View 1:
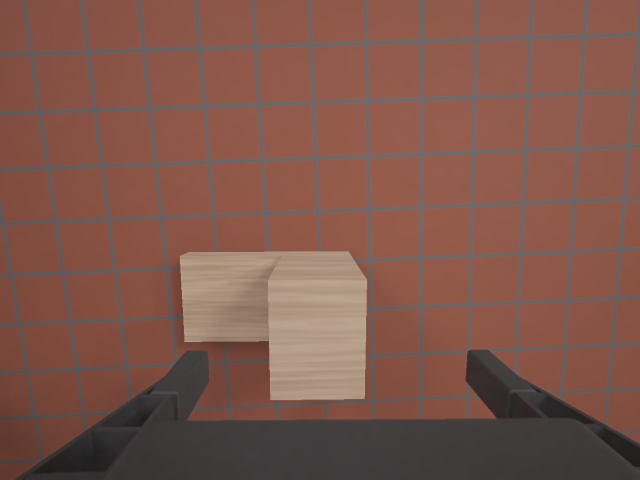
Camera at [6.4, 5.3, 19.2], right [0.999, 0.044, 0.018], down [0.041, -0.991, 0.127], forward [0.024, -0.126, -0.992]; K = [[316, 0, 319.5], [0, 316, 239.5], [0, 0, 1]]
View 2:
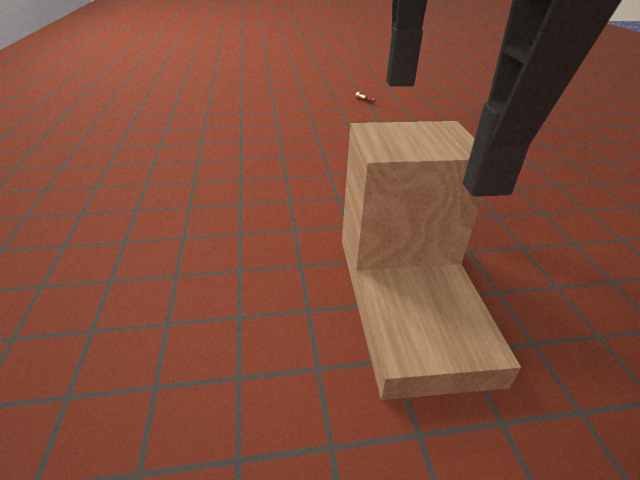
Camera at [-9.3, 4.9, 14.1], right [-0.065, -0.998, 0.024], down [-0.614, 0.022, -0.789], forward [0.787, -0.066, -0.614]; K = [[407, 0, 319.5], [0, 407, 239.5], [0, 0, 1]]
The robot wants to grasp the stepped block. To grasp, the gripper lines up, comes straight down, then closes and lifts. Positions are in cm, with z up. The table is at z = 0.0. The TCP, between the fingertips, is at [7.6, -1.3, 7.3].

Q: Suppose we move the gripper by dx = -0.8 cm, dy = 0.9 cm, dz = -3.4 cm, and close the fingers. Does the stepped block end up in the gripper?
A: Yes.

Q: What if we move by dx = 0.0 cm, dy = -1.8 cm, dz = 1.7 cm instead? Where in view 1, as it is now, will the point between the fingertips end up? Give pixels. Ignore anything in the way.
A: [339, 440]

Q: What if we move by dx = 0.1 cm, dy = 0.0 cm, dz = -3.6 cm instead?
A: [335, 329]

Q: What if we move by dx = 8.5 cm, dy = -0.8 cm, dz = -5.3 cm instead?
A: [477, 335]

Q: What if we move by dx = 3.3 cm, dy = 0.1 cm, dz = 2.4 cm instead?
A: [443, 405]

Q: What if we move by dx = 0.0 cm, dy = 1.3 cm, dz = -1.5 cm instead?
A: [337, 321]

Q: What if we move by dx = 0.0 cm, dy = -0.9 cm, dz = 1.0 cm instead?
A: [339, 403]

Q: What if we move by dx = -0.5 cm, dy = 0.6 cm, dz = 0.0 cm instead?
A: [326, 351]
